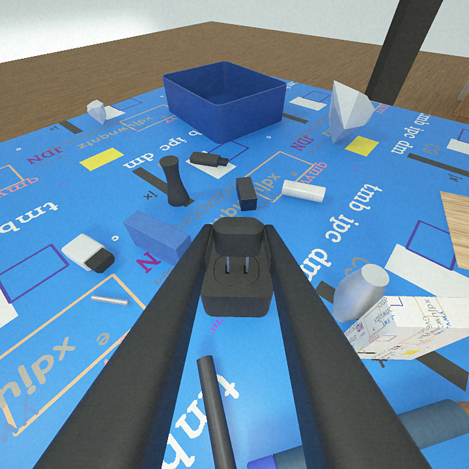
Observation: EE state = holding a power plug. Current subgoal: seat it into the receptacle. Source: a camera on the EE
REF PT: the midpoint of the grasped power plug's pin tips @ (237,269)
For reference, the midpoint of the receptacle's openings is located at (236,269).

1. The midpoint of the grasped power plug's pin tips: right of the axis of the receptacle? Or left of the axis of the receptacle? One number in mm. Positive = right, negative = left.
0.7

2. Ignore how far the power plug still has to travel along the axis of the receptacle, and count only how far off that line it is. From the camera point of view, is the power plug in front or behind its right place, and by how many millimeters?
In front, 1.5 mm

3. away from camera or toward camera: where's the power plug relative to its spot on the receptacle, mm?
toward camera, 1.5 mm

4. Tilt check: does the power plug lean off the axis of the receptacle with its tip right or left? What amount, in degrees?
Left, 0.9 degrees

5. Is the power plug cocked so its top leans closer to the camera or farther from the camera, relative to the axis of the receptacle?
Farther

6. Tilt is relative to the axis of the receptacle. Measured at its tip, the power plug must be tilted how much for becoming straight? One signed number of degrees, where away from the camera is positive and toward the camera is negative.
+10.5°

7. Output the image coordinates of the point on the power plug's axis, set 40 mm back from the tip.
(238,222)

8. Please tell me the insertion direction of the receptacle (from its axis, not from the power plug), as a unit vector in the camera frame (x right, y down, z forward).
[0.01, 0.65, 0.76]

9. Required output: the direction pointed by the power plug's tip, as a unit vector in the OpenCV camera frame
[-0.01, 0.77, 0.63]

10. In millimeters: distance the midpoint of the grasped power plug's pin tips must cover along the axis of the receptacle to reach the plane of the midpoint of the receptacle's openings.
2.3 mm

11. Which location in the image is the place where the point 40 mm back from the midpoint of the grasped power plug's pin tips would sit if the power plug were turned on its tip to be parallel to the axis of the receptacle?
(237,230)

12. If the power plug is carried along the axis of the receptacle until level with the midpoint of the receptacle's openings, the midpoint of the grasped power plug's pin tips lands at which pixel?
(237,270)

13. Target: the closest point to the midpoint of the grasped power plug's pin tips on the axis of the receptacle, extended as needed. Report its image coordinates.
(236,267)

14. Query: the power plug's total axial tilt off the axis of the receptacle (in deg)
10.5 degrees
